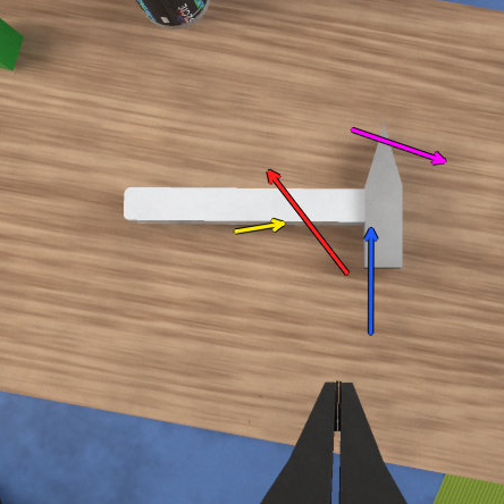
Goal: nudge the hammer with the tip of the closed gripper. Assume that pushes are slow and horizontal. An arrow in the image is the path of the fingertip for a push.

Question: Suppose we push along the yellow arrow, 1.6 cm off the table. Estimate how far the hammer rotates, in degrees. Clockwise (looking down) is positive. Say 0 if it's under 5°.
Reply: 0
